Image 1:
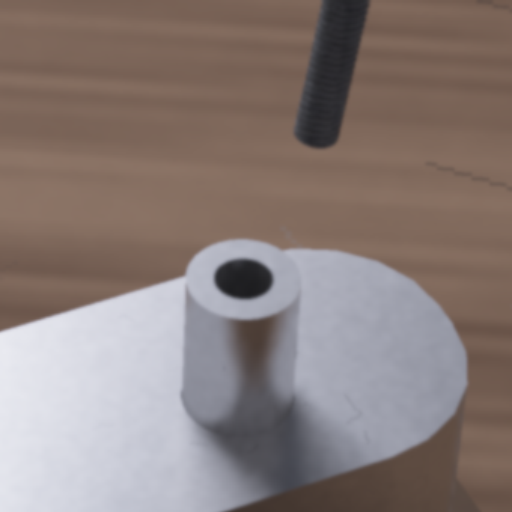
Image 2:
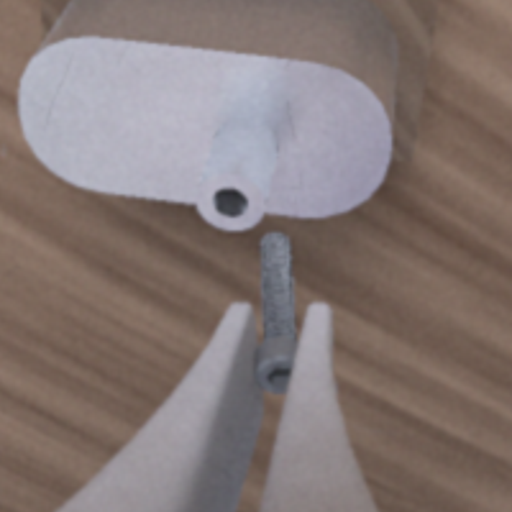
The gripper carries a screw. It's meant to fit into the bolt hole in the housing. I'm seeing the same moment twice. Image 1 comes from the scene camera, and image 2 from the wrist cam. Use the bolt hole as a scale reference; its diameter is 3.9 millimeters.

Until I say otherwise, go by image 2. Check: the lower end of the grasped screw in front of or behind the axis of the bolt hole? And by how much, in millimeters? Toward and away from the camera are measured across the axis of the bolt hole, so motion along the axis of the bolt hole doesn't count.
In front, 2.9 mm
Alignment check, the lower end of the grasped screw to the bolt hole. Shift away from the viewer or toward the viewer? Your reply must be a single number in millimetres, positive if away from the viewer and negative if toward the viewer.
2.9
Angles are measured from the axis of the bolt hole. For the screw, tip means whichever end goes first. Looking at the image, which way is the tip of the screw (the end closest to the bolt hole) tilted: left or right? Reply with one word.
left
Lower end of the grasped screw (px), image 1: (315, 136)
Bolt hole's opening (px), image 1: (243, 278)
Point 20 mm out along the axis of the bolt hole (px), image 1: (256, 37)
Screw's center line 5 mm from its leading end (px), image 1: (330, 72)
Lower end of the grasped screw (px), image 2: (275, 243)
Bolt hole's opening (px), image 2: (230, 202)
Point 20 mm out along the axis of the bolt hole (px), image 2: (196, 334)
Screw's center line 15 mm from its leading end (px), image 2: (280, 351)
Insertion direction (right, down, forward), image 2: [-0.01, -0.60, 0.80]
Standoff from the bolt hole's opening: 8.4 mm
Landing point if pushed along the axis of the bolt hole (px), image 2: (285, 192)
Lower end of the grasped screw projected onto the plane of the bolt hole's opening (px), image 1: (308, 233)
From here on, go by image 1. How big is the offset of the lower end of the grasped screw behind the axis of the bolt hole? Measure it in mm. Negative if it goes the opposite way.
4.6
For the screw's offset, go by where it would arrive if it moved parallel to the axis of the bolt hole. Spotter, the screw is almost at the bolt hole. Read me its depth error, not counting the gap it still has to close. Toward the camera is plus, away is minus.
-4.6 mm
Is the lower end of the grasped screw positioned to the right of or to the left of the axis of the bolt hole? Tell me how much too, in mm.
Right, 4.0 mm
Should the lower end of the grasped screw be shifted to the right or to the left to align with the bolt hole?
Left
